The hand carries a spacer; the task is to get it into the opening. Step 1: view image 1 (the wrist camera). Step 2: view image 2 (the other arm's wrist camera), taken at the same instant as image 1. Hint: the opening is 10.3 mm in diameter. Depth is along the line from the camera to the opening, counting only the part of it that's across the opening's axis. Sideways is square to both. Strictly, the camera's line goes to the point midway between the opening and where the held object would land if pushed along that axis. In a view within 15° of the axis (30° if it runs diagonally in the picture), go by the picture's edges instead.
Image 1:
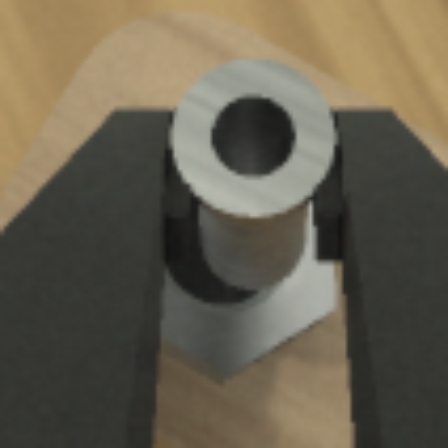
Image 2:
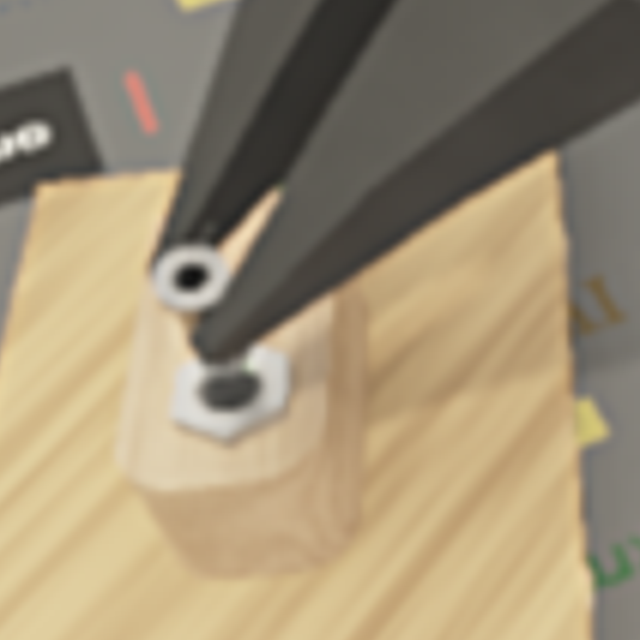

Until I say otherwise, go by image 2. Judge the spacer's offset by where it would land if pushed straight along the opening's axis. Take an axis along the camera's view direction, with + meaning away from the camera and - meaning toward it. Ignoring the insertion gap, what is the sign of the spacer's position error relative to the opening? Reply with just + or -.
+
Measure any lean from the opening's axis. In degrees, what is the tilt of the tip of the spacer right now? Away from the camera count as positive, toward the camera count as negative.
+12°
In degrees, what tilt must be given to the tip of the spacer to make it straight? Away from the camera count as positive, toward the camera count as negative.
-12°
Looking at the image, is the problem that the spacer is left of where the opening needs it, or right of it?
It's right of it.
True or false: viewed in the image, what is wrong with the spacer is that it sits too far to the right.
True
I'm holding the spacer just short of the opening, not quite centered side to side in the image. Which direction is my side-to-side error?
Rightward.
